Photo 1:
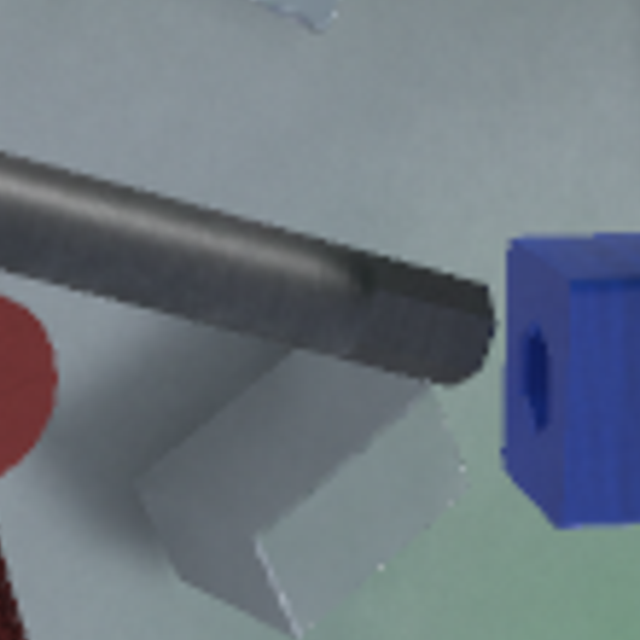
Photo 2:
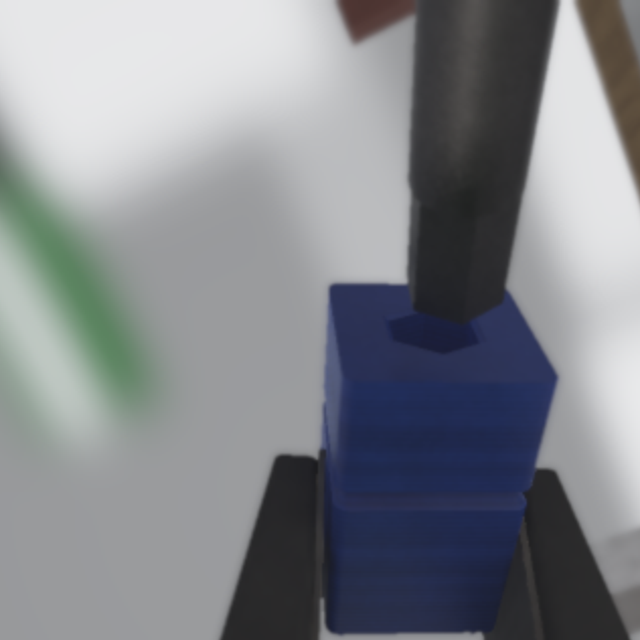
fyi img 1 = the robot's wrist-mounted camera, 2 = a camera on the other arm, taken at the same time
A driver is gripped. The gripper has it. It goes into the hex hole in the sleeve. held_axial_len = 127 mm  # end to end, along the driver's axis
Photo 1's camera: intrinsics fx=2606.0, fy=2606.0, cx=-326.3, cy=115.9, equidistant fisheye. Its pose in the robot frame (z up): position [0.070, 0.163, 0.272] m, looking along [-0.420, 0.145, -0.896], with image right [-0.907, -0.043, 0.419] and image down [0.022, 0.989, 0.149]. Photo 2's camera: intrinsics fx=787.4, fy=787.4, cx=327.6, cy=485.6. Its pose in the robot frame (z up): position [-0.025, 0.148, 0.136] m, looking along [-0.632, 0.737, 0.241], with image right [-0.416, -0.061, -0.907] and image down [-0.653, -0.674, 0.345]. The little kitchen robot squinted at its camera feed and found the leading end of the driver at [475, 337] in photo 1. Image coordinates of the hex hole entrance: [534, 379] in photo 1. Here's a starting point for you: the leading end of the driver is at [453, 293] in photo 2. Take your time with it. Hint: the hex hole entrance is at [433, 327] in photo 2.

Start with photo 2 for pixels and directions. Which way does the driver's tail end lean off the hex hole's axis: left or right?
Left
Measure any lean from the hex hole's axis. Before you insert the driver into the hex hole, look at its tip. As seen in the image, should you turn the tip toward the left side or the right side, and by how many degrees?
The left side, 2 degrees
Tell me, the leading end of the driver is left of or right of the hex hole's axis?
Right
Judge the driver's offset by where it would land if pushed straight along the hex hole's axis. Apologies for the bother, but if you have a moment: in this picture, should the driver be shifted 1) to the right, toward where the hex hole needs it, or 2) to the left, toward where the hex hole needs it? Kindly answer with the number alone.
2
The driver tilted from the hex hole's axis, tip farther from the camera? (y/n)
Yes
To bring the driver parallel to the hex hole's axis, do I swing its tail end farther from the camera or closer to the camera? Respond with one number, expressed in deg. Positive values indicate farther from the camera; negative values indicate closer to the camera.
19
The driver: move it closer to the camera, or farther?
Farther
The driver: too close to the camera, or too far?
Too close
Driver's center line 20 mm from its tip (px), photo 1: [223, 270]
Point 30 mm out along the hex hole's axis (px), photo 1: [127, 396]
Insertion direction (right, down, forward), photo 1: [1.00, -0.03, -0.06]
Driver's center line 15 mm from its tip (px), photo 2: [474, 108]
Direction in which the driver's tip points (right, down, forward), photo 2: [0.04, 0.56, 0.83]
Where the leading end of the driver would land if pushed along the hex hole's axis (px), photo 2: [445, 345]
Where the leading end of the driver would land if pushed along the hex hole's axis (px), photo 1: [534, 335]
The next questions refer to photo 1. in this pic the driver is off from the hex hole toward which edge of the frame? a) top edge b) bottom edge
a
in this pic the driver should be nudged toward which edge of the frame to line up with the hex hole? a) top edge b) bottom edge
b
